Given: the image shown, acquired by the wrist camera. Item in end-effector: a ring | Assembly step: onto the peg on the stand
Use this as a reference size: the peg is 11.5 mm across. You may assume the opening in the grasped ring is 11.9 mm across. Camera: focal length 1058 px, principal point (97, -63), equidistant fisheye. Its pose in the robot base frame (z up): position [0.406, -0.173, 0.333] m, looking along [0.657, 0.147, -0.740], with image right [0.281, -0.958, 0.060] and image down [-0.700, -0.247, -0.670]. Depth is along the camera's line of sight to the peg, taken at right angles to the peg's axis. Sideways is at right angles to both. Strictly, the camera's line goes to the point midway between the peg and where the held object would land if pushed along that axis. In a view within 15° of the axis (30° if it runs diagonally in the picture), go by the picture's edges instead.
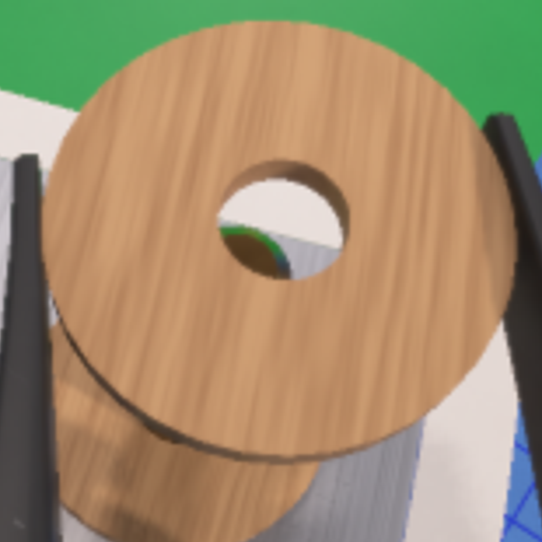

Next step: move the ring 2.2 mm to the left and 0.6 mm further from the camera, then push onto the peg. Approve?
No. Tilt the ring's rear end 3° to the right and 4° further from the camera, pivoting on its lower end. Then make that move, and guide it straight on.

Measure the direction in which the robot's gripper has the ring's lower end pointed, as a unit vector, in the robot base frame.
[0.07, -0.06, -1.00]

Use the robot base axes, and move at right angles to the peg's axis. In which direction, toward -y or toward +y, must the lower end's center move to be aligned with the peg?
+y

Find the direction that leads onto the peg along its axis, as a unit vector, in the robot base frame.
[0.00, 0.00, -1.00]
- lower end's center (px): (278, 237)
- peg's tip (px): (240, 267)
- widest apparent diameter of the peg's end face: 75 px
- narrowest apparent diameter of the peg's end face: 67 px
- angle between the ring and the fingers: 90°
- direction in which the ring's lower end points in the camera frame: [0.02, 0.64, 0.77]
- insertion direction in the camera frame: [-0.06, 0.67, 0.74]
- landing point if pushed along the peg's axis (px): (258, 280)
